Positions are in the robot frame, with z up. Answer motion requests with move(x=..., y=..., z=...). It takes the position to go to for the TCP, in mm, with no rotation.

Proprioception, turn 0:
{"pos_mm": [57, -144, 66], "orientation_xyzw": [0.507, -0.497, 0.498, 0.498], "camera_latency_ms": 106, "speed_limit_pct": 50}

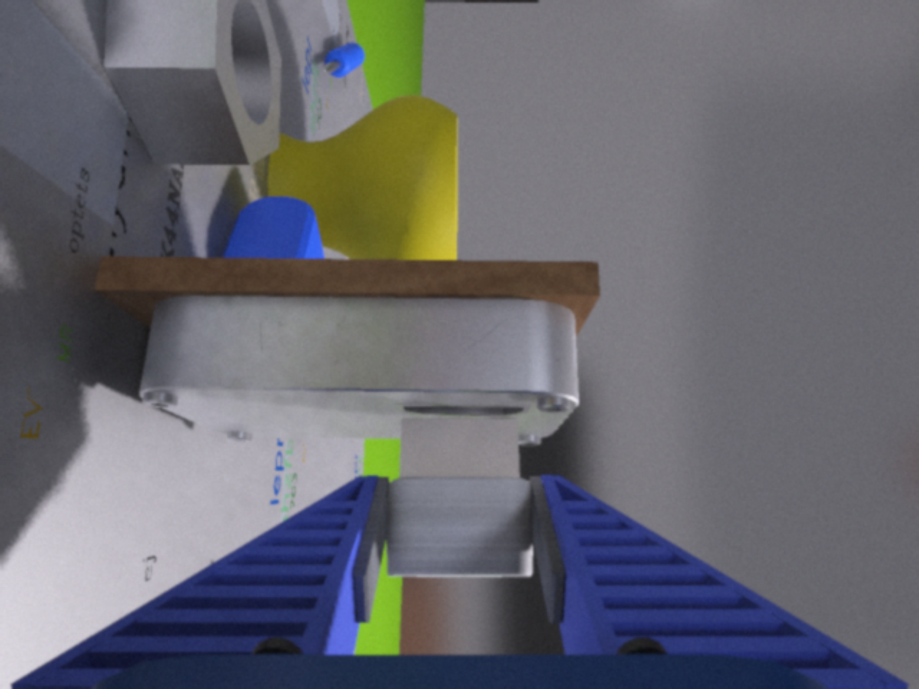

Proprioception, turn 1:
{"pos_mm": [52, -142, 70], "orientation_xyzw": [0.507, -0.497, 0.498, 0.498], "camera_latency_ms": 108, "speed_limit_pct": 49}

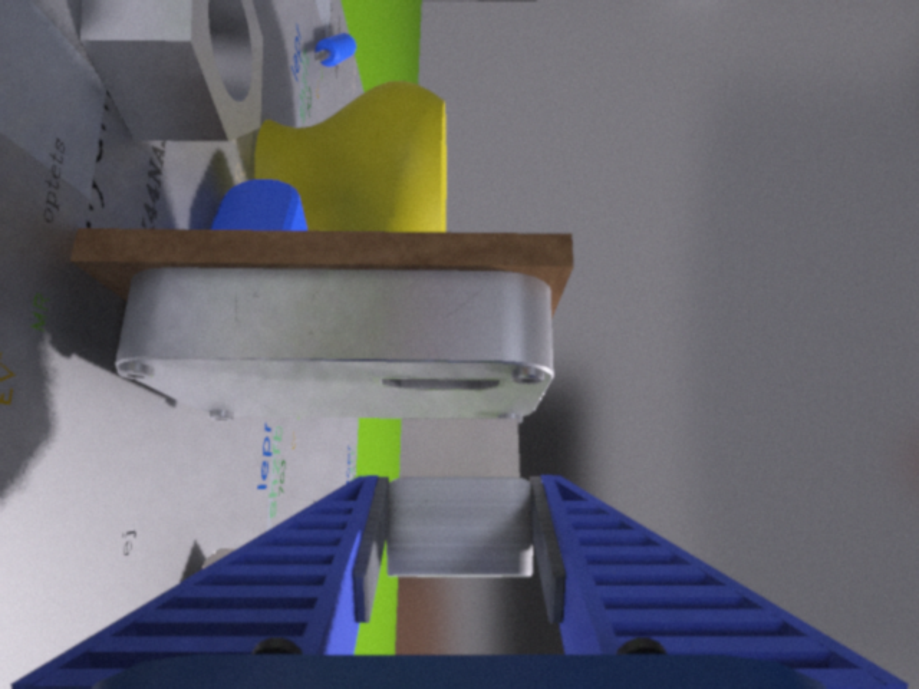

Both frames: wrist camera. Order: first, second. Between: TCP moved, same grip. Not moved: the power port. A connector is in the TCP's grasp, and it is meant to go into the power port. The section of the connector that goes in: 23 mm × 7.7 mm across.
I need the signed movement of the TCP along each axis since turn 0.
[-5, 2, 4]
